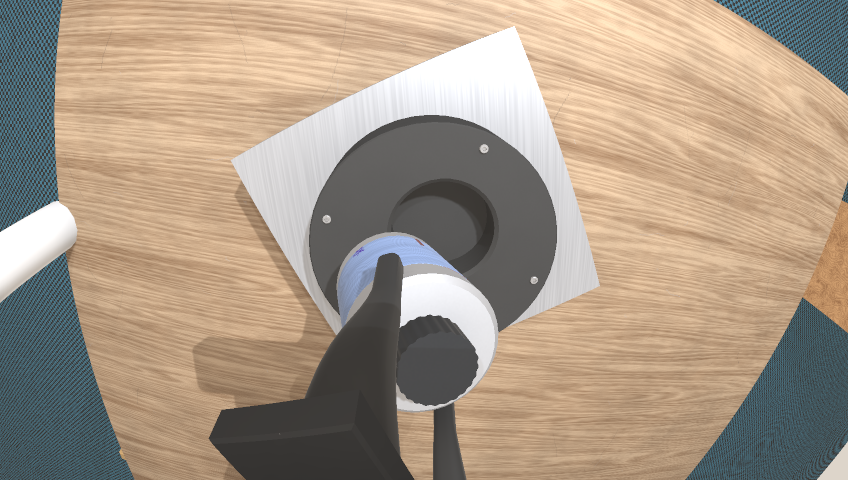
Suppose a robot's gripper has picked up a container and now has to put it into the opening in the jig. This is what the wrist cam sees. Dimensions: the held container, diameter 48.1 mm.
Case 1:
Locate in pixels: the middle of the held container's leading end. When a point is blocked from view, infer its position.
(391, 284)
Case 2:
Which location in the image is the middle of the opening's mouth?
(443, 233)
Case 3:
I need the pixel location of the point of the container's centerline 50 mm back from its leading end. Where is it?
(416, 332)
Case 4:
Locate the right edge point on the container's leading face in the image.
(439, 276)
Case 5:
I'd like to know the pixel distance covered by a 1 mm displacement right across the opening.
2.0
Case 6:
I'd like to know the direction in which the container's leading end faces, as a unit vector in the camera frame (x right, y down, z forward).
[-0.24, -0.22, 0.95]
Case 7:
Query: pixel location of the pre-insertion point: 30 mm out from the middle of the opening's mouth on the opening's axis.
(450, 259)
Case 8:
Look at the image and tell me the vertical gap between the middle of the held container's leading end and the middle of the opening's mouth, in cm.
3.04 cm
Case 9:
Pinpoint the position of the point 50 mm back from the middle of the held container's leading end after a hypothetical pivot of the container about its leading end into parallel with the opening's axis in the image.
(389, 355)
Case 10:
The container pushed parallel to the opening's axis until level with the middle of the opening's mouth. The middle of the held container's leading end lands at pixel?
(391, 255)
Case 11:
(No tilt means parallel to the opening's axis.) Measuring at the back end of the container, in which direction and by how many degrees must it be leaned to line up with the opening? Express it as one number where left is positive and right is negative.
+12°
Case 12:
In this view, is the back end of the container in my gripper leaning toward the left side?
No
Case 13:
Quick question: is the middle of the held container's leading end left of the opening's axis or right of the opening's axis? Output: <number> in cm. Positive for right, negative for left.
-2.69
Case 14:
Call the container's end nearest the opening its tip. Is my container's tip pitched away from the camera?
Yes.
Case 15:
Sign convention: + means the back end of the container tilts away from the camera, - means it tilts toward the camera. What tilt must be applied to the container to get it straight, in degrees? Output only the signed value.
+9
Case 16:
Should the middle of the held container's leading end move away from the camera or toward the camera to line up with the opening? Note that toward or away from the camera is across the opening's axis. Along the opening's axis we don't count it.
Toward
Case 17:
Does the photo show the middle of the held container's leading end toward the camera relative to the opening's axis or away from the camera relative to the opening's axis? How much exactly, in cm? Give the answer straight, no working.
Away, 0.91 cm
